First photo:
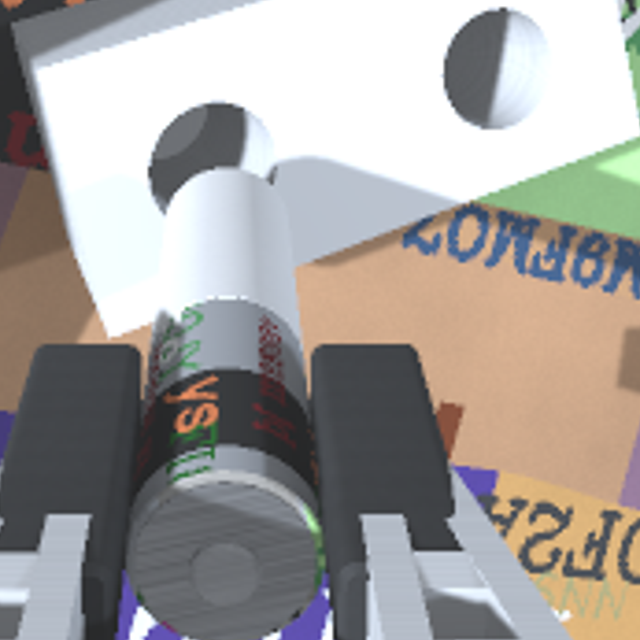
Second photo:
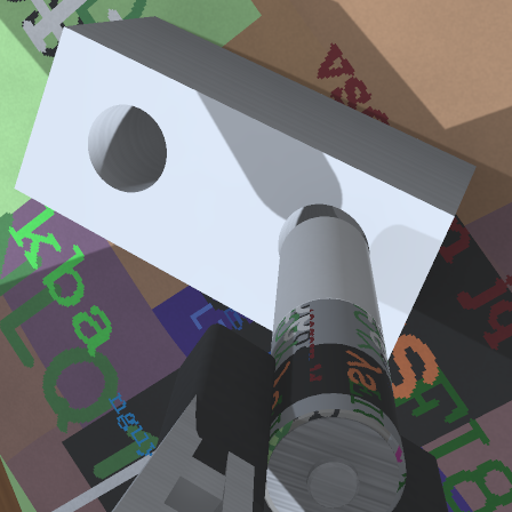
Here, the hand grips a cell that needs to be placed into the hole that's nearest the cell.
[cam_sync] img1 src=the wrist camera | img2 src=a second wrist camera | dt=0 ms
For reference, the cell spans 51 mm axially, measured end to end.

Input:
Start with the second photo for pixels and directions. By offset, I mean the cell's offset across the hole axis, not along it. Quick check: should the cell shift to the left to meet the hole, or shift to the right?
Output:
It should shift to the left.
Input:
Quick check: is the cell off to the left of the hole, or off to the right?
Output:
It's off to the right.
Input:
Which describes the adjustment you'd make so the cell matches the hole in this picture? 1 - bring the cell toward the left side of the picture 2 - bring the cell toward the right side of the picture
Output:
1
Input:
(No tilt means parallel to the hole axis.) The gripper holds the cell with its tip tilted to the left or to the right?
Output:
The tip is tilted to the left.
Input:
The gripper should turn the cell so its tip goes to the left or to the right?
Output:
So the tip goes to the right.
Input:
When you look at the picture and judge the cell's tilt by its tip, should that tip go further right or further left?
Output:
The tip should go further right.
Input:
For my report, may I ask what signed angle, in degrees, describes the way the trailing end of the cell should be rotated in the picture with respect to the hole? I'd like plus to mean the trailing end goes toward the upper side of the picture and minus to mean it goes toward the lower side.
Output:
+3°
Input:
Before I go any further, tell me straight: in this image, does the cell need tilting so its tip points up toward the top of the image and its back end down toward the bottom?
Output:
No
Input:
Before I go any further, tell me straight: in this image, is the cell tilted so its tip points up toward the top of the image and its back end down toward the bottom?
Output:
Yes
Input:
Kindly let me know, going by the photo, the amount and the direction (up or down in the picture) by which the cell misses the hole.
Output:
Up, 2 mm
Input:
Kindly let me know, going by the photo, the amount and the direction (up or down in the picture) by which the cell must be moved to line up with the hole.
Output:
Down, 2 mm
